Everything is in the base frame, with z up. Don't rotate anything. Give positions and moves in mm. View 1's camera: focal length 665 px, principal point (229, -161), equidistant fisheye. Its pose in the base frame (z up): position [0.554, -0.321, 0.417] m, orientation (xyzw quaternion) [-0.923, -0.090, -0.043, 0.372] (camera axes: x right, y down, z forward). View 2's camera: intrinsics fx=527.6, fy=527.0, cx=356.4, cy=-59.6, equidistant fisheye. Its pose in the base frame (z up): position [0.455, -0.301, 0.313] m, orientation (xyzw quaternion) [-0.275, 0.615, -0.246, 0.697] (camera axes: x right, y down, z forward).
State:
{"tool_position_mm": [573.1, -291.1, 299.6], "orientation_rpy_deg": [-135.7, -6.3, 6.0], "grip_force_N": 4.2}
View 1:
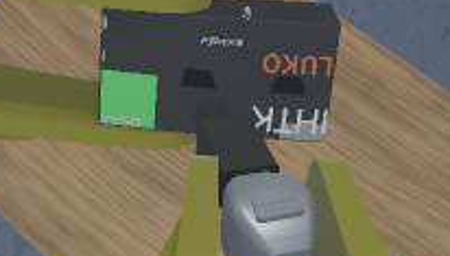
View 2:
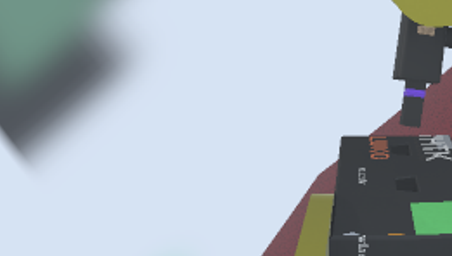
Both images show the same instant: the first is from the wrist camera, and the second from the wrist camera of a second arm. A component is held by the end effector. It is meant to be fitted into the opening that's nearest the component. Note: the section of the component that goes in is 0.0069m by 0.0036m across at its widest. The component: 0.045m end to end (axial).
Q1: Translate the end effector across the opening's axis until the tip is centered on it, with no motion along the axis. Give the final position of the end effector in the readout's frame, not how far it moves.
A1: [570.2, -291.1, 299.6]
